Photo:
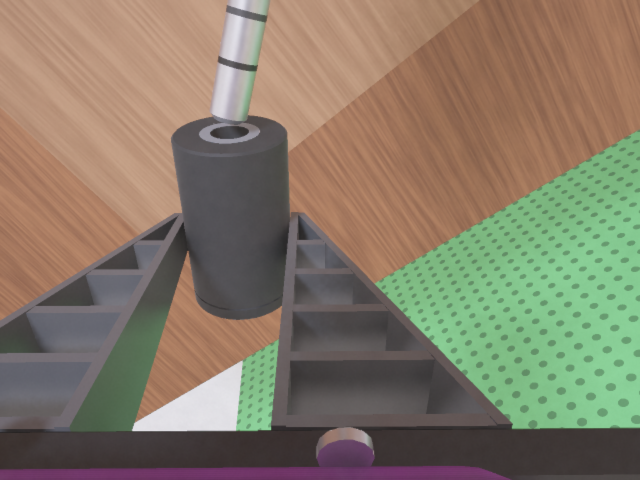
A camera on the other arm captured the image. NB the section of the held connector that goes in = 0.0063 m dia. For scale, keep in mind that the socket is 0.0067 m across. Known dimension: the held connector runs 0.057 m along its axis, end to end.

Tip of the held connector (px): (227, 120)
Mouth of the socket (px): (229, 132)
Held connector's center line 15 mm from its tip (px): (244, 27)
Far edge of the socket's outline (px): (229, 125)
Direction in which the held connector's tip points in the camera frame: [-0.25, 0.88, 0.41]
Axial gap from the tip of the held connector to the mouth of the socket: 2.5 mm
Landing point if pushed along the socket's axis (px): (228, 134)
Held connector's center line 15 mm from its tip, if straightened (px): (218, 25)
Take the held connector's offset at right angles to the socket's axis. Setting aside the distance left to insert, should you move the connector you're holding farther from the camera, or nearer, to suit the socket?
Farther
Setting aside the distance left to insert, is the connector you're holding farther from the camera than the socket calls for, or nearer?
Nearer
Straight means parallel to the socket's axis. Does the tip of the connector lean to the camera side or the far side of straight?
It leans to the camera side, by 4°.
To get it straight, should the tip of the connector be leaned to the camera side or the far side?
Lean it 4° to the far side.
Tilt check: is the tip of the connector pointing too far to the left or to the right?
left
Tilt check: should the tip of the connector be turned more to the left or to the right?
right
